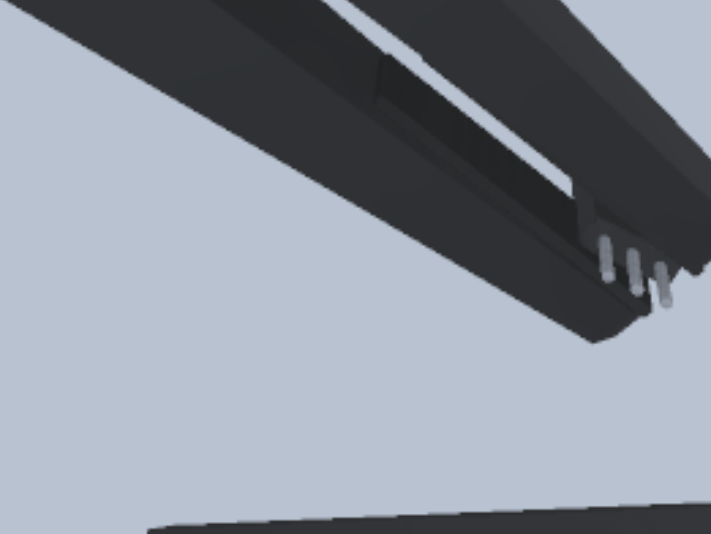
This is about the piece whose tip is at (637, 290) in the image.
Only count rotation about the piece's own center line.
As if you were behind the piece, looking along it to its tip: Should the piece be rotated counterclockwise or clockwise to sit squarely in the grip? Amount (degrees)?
counterclockwise, 16°
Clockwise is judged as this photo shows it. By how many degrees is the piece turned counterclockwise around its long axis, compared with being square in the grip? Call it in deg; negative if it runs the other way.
16
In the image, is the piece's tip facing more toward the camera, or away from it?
toward
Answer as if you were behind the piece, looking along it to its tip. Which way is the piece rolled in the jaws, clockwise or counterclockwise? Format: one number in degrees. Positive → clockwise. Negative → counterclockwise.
16
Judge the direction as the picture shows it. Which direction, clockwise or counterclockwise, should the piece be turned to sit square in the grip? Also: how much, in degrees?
clockwise, 16°
